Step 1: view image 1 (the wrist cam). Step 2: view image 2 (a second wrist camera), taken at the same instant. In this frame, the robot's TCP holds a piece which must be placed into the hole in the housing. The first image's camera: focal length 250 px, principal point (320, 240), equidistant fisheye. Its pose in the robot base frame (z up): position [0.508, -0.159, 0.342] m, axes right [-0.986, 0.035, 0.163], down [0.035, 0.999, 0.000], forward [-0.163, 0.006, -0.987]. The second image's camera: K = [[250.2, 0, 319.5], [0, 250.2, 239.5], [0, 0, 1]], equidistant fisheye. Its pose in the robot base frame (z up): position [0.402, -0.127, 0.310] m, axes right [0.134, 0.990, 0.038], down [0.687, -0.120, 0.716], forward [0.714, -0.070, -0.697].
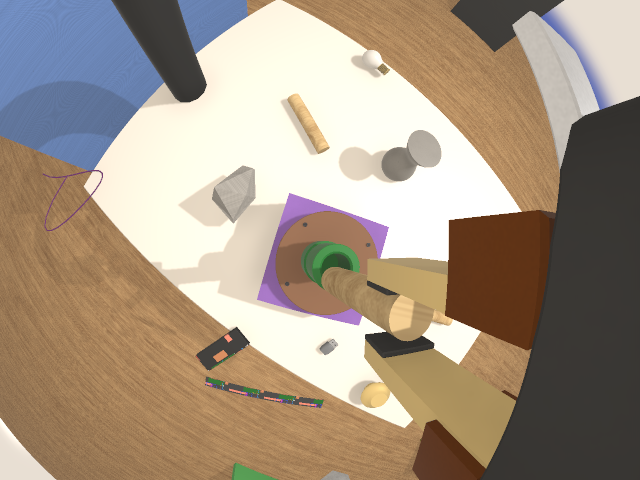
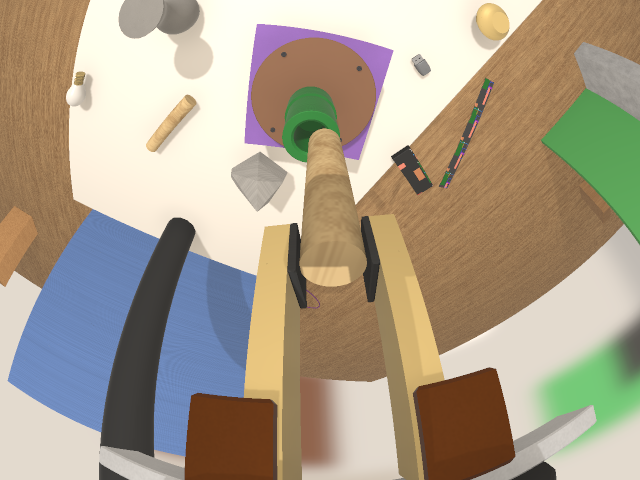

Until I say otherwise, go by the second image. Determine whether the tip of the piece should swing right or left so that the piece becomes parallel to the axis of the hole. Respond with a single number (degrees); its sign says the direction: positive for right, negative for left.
-1

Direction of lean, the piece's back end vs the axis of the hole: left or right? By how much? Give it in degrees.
left, 1 degree

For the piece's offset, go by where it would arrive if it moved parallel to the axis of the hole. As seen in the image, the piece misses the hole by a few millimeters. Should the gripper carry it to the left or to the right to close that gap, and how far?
To the left, 8.4 mm

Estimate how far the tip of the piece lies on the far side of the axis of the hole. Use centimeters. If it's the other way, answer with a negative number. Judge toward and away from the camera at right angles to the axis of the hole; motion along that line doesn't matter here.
0.24

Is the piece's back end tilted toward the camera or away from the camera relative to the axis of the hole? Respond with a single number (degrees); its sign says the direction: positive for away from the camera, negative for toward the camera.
-4

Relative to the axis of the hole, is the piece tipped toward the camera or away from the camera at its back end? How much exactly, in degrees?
toward, 4 degrees
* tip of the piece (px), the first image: (334, 280)
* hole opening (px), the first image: (336, 268)
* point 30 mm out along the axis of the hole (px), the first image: (347, 273)
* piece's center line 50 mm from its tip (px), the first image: (359, 291)
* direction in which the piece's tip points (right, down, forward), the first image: [-0.23, 0.02, 0.97]
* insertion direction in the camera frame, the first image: [-0.16, 0.00, 0.99]
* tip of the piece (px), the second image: (324, 143)
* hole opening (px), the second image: (311, 138)
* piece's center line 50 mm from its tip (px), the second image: (327, 180)
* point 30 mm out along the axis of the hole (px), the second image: (311, 158)
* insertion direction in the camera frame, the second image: [-0.04, -0.72, 0.70]
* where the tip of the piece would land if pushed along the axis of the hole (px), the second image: (324, 140)
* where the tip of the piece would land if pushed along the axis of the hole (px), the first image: (333, 279)

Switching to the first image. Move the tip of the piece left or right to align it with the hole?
right

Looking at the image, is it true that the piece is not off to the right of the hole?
Yes

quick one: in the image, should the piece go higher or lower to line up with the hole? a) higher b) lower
a
